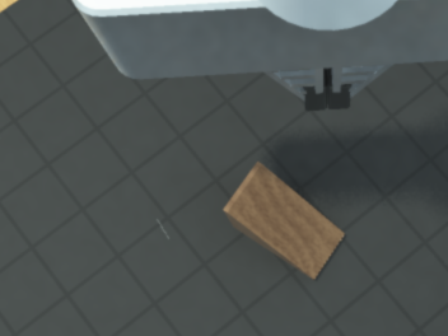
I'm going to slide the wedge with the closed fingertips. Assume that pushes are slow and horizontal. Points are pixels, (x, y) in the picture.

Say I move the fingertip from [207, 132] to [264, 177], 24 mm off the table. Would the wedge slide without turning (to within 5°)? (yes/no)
no
